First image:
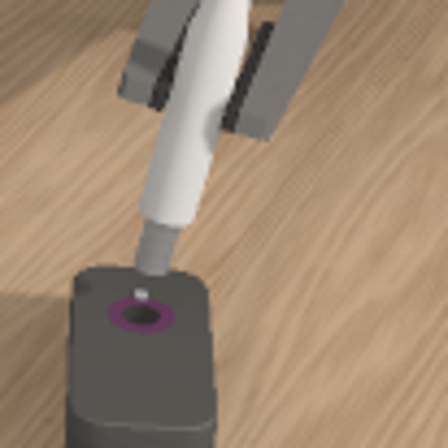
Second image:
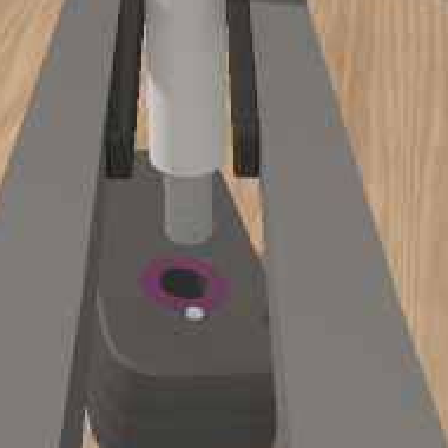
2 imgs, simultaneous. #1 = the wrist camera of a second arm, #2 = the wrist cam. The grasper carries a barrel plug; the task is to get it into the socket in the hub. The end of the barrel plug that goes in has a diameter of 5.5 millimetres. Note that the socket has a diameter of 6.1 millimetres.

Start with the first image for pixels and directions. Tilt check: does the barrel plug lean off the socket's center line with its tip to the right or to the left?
Left

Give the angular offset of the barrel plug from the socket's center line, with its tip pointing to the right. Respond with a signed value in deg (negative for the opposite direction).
-9.9
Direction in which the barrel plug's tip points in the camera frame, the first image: [-0.16, 0.88, 0.44]
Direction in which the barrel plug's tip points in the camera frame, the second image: [0.01, 0.92, 0.39]
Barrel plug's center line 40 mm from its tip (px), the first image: (214, 46)
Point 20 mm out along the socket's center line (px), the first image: (149, 205)
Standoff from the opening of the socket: 7.5 mm

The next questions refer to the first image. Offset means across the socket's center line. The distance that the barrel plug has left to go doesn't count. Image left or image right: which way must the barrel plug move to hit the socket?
Image left

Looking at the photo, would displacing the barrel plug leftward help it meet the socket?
Yes
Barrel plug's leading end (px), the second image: (189, 235)
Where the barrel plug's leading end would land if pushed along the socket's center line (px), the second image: (179, 289)
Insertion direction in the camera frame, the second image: [-0.16, 0.92, 0.34]

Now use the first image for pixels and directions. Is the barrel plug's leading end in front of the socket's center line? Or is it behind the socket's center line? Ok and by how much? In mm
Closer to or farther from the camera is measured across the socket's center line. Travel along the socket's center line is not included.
Behind, 1.2 mm

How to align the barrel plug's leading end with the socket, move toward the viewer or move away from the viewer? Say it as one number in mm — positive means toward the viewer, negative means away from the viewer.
1.2
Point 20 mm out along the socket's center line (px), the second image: (211, 137)
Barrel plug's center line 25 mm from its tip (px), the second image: (186, 45)
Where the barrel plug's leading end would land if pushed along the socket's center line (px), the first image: (146, 311)
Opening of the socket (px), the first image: (141, 315)
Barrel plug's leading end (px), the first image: (149, 270)
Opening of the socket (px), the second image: (184, 283)
